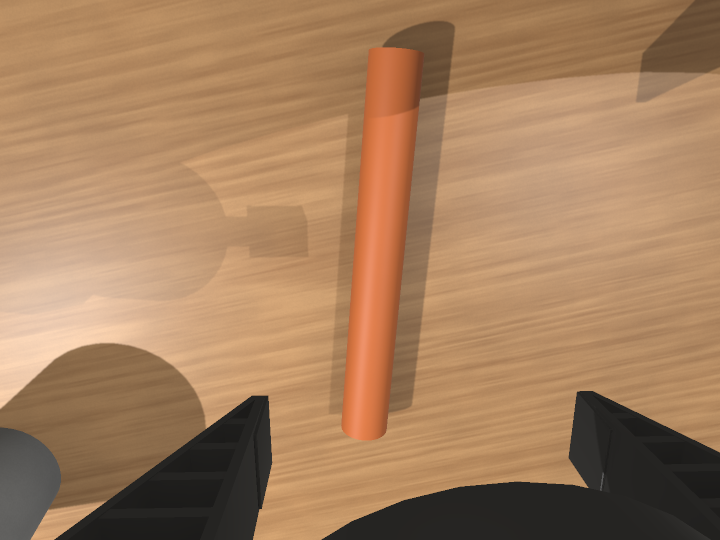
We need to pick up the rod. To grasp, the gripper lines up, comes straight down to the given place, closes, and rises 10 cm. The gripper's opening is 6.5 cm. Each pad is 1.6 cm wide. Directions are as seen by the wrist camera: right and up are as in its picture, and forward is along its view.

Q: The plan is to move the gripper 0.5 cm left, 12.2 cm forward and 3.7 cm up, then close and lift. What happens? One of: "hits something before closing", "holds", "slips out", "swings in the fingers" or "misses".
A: slips out

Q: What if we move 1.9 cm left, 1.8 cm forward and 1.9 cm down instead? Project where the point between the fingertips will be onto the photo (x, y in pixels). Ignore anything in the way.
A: (335, 482)

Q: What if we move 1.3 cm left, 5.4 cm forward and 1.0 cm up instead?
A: (359, 345)
